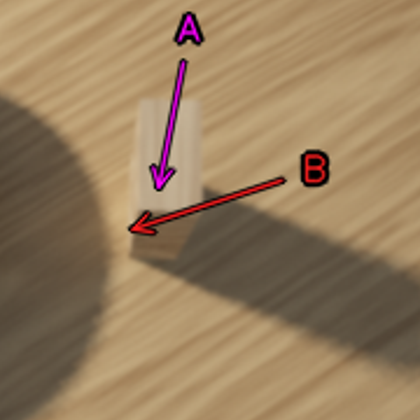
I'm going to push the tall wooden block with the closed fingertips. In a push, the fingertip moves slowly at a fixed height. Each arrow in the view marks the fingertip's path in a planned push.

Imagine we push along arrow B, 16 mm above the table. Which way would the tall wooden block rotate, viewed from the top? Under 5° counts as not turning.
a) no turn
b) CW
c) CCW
b

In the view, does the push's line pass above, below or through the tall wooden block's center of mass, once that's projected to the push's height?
Below it

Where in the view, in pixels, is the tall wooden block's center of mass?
[160, 189]

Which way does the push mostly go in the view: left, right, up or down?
left

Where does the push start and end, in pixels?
From [282, 180] to [132, 229]
